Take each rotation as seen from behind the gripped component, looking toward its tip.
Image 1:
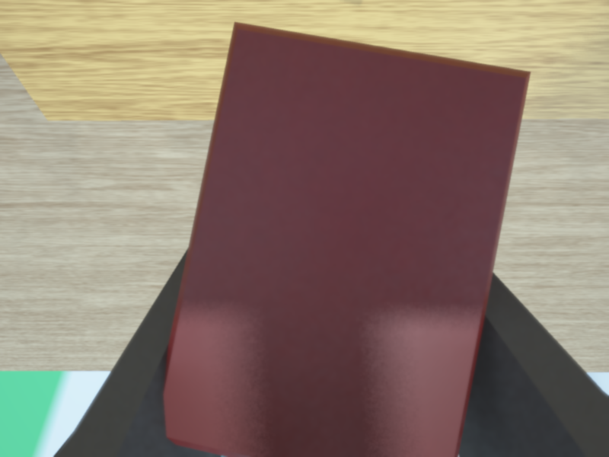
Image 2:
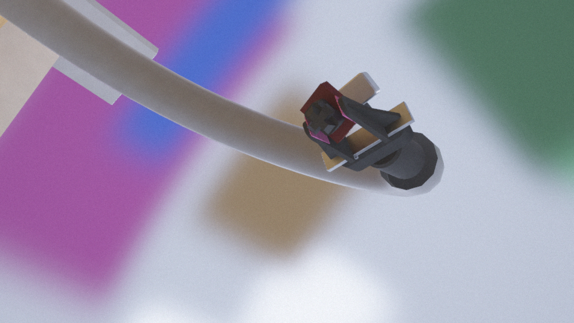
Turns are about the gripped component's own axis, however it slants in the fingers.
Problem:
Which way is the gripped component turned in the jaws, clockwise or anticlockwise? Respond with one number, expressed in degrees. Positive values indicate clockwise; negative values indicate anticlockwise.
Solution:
16
